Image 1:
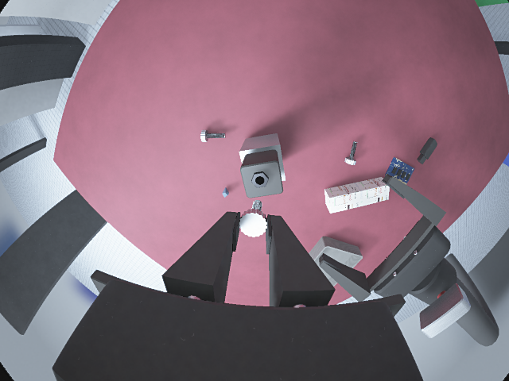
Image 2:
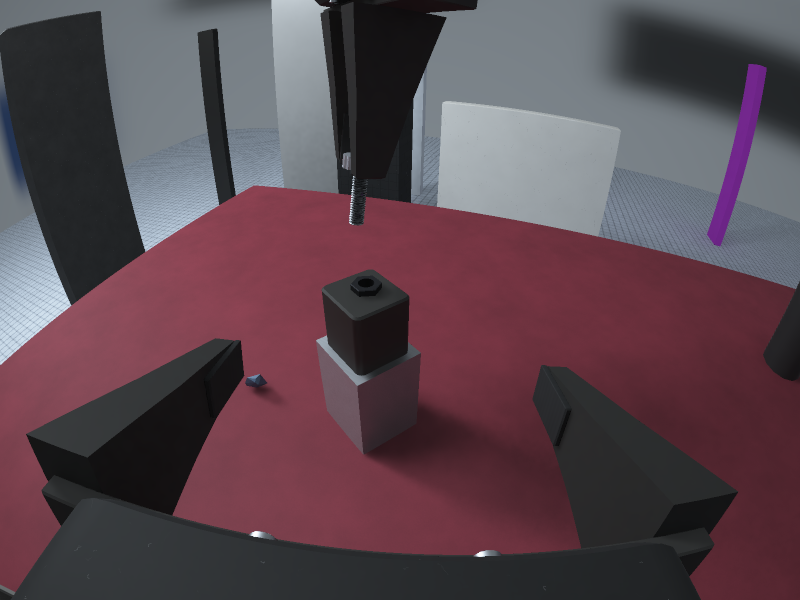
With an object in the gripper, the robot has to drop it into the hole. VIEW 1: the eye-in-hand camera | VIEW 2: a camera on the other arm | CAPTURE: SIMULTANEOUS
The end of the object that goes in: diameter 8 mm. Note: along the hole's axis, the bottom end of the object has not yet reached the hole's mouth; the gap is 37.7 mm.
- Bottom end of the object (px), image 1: [257, 203]
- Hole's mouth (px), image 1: [259, 180]
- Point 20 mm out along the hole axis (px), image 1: [259, 189]
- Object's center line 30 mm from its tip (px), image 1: [253, 220]
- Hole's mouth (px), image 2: [366, 282]
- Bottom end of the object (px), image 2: [356, 223]
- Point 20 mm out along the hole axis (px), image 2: [364, 251]
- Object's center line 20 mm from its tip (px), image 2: [359, 186]
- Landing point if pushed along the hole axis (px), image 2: [359, 284]
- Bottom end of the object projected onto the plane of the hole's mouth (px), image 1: [259, 184]
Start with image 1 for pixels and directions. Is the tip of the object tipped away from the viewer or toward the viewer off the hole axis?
Away
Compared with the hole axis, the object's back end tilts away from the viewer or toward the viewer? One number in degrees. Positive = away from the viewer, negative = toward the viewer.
-8
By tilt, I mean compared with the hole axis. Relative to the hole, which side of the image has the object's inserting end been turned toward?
Right
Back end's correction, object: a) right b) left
a
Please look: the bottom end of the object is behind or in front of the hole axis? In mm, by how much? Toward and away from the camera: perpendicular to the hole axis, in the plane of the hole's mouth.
Behind, 4.1 mm
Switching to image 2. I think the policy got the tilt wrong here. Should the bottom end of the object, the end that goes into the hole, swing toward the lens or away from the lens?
away
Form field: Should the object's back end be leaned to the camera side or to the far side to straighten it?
The back end should be leaned 5° to the camera side.
